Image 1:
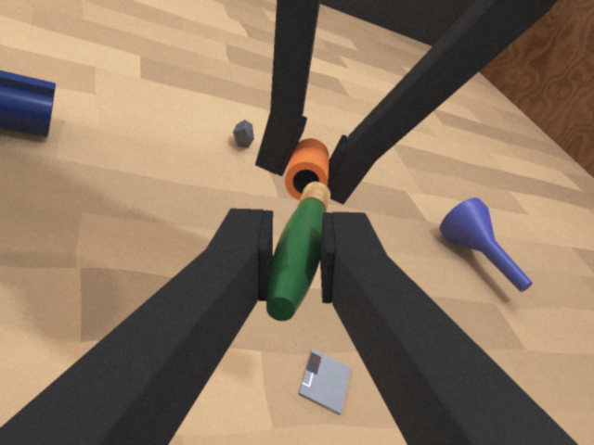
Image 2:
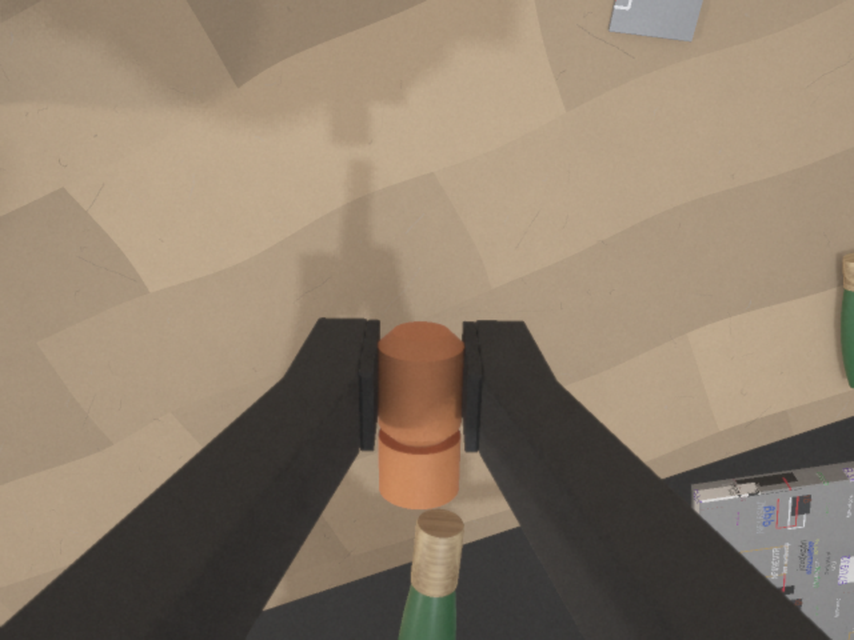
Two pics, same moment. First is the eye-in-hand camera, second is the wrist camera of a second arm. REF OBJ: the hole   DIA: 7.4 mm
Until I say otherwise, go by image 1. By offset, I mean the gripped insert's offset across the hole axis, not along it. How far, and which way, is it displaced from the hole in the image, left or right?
3 mm right

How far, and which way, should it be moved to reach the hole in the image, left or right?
3 mm left

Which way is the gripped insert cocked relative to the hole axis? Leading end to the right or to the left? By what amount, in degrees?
4.4° right

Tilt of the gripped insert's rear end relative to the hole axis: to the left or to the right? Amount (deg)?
4.4° left

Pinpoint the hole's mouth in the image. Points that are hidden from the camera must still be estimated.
(306, 182)

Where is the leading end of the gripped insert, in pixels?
(316, 194)

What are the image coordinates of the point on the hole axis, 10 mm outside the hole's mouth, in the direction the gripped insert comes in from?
(303, 196)

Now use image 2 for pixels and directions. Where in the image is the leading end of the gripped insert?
(440, 523)

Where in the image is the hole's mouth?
(418, 486)

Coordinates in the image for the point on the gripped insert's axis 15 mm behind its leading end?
(431, 603)

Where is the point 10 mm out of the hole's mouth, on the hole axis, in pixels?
(418, 543)

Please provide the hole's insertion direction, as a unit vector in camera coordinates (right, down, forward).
[0.02, -0.94, -0.34]

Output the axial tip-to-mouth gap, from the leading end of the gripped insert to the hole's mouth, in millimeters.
6

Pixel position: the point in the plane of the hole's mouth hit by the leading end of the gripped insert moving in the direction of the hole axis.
(441, 487)

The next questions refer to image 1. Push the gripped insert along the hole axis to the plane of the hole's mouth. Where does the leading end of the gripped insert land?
(317, 185)

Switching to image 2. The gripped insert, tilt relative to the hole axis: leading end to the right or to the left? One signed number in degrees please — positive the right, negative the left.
4.1

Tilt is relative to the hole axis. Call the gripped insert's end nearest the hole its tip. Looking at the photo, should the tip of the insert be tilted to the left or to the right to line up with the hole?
To the left.
